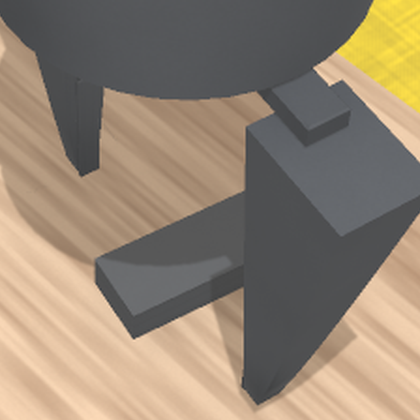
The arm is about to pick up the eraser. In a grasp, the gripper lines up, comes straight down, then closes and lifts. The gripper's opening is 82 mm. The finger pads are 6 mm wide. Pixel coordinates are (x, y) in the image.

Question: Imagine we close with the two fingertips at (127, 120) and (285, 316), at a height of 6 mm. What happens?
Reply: It's held firmly, and lifts cleanly.
